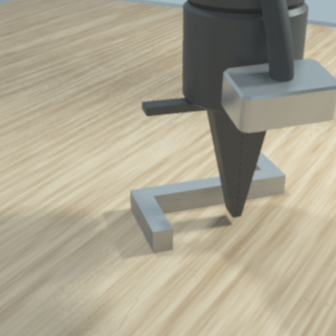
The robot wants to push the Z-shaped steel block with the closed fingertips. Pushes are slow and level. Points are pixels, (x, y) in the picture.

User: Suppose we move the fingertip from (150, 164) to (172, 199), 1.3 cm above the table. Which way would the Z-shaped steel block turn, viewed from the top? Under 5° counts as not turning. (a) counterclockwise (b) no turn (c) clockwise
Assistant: a
